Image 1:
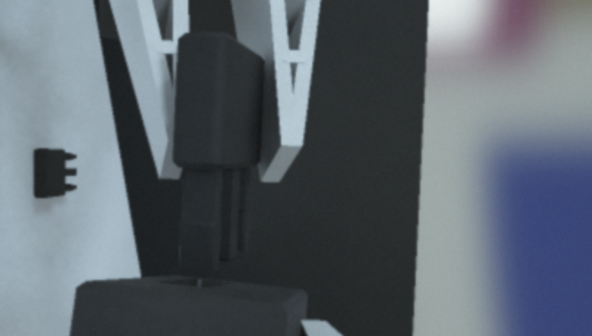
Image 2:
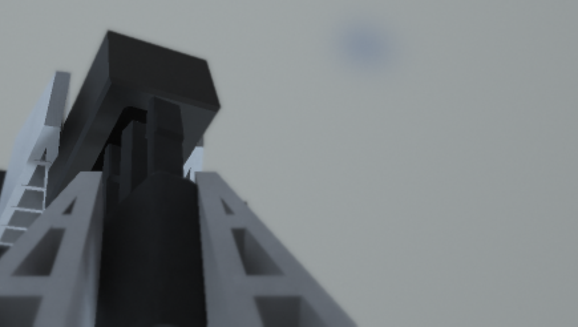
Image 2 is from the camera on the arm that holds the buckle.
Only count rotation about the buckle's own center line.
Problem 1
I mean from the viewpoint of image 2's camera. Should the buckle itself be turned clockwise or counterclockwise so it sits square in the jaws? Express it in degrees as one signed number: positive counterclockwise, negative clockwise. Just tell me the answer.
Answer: 30
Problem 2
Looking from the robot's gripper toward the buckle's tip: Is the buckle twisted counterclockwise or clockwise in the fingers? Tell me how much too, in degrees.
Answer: clockwise, 30°
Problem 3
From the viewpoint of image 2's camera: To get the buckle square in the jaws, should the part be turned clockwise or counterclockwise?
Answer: counterclockwise
